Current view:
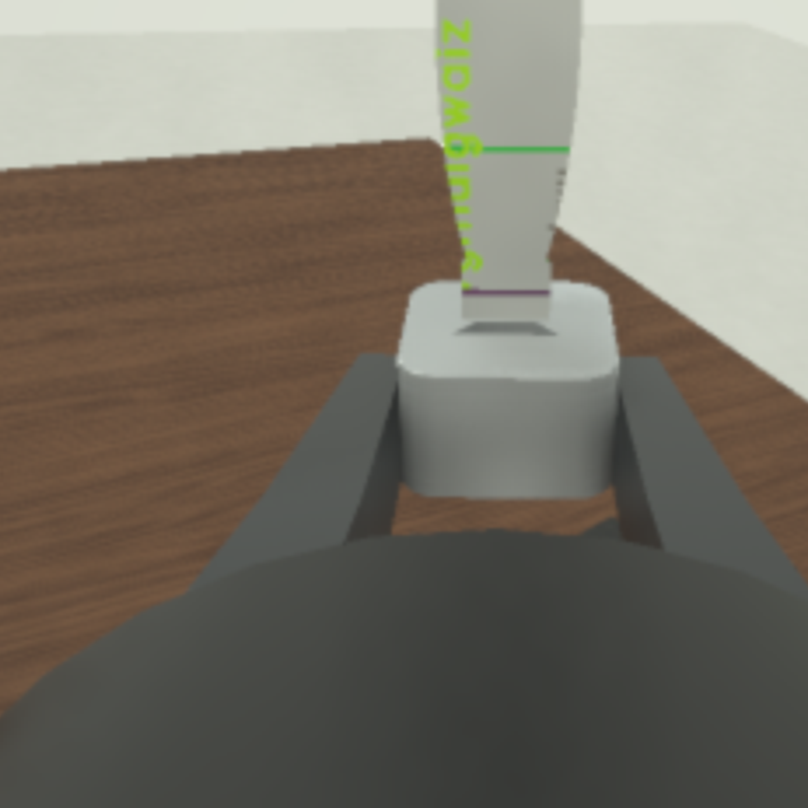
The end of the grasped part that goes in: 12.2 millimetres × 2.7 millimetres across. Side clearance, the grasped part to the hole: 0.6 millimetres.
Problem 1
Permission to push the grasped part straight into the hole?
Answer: Yes. It's lined up and straight, so push it straight in.
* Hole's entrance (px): (505, 328)
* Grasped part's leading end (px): (505, 316)
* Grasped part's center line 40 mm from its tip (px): (508, 32)
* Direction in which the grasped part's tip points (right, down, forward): [-0.01, 0.95, 0.31]
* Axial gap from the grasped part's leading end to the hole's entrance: 1.9 mm
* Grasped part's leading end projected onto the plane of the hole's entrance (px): (505, 328)
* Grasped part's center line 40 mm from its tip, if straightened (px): (508, 32)
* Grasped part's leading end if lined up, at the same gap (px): (505, 316)
